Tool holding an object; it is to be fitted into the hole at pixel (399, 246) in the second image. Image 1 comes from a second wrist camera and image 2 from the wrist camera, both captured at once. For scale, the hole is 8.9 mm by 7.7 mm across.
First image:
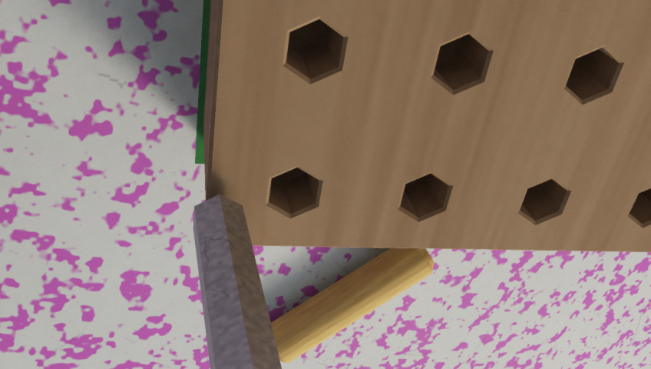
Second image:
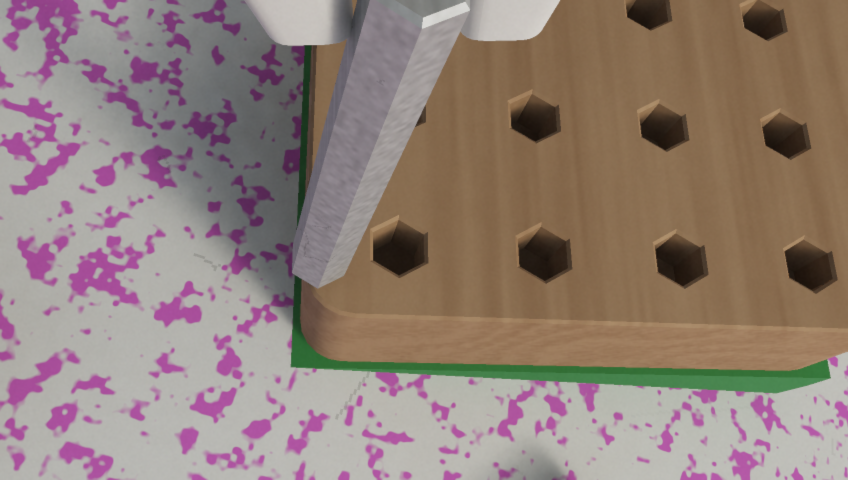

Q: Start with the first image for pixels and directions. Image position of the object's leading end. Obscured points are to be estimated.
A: (217, 215)

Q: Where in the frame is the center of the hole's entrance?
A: (294, 192)

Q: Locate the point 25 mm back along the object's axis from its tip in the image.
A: (238, 330)

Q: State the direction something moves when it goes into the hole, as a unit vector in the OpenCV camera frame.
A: [-0.17, -0.53, 0.83]

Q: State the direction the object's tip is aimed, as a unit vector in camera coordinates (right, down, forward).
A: [-0.24, -0.53, 0.81]

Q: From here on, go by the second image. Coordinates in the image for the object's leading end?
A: (318, 261)

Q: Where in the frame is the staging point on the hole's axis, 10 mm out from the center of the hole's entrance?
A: (408, 221)

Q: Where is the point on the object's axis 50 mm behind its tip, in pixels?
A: (384, 77)

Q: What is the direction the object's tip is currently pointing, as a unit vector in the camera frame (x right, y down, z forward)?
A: [-0.23, 0.35, 0.91]

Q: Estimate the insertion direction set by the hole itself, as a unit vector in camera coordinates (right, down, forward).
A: [-0.16, 0.35, 0.92]

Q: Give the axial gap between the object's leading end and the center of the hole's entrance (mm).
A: 1.8 mm

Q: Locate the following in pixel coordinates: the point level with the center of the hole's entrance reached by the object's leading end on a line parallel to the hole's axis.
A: (317, 265)

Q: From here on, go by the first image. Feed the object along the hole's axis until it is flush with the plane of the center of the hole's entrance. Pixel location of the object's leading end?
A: (217, 208)

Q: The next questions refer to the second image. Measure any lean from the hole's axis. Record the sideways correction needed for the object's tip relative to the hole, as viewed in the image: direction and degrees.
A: Right, 4°

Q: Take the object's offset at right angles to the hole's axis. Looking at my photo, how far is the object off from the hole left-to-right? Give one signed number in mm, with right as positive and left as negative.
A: -10.8 mm

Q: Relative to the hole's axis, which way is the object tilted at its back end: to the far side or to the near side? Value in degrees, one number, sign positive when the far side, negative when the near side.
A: 1

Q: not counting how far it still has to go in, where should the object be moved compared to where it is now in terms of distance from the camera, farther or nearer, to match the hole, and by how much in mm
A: farther, 6.2 mm

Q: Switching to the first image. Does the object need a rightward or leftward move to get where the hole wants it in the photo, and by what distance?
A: Rightward, 12.4 mm

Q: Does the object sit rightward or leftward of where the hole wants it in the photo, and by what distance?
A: Leftward, 12.4 mm
